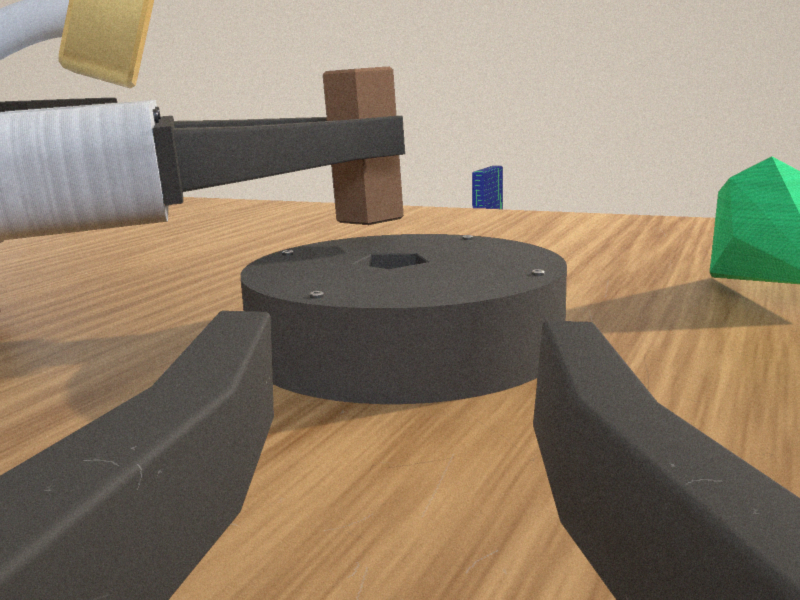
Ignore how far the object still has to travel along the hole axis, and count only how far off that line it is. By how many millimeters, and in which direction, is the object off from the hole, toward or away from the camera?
25.6 mm away from the camera
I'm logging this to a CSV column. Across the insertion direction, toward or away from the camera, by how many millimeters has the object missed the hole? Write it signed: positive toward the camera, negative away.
-25.6
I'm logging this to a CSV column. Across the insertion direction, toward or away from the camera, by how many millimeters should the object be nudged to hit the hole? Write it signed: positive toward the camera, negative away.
25.6
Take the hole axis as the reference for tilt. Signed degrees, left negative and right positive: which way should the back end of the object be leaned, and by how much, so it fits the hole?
+2°
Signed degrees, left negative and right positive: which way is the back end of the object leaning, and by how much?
-2°
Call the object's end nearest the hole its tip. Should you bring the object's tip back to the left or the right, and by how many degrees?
The left, 2°
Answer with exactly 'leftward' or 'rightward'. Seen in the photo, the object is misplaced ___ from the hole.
leftward
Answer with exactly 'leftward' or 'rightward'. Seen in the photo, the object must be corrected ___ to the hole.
rightward
